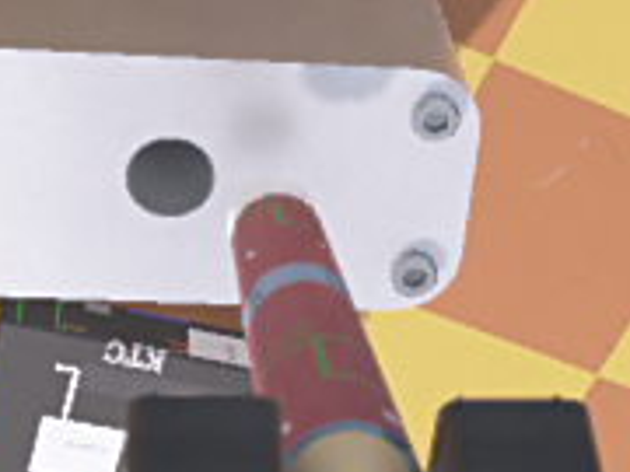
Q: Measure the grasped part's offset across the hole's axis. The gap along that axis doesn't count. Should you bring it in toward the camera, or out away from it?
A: In toward the camera
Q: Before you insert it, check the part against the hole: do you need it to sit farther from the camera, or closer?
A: Closer
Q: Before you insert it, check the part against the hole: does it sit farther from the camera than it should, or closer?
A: Farther
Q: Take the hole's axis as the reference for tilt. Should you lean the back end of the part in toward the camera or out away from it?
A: away
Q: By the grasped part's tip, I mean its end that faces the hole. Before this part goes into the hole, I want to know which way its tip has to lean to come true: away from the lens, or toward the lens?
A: Toward the lens
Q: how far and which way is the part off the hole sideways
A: 11.0 mm right
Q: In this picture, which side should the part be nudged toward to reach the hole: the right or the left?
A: It should be nudged toward the left.
